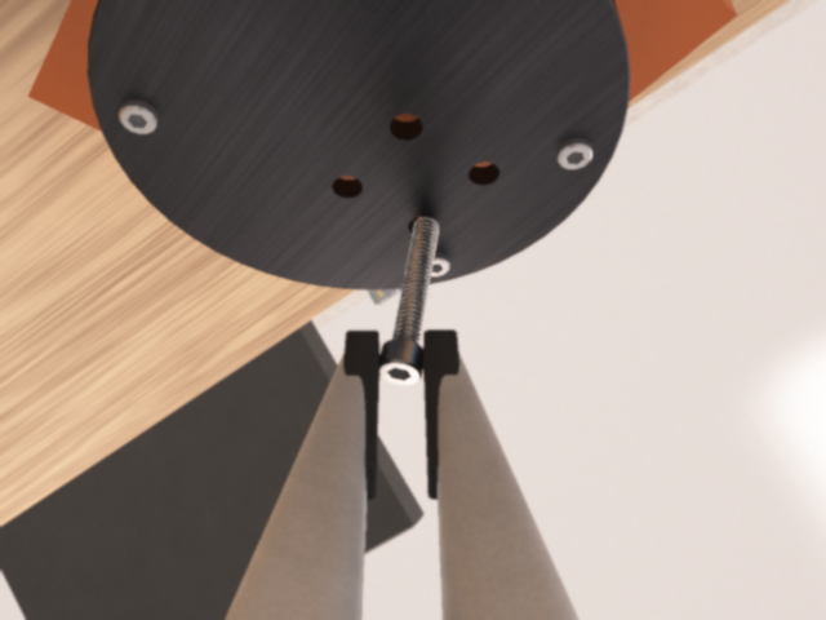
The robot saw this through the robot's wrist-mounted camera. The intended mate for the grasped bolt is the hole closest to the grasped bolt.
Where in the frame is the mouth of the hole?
[422, 226]
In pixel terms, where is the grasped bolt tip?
[427, 225]
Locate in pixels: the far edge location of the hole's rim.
[422, 236]
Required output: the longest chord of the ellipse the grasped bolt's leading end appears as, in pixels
24
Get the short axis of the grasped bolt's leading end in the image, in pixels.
16
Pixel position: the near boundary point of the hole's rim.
[422, 216]
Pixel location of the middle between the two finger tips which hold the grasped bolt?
[401, 346]
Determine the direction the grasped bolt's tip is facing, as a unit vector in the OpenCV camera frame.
[0.15, -0.81, 0.57]
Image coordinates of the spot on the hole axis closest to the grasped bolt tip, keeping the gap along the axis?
[422, 228]
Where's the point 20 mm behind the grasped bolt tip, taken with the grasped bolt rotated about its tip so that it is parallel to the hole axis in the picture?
[429, 307]
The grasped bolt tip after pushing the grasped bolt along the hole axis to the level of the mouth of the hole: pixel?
[427, 223]
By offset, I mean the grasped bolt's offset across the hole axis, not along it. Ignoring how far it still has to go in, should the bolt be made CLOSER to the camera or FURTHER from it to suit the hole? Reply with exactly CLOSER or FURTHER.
FURTHER
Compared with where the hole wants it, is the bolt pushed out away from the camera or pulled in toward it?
Pulled in
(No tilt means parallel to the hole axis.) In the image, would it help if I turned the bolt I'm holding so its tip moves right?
No
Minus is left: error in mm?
0.9 mm
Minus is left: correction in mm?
-0.9 mm
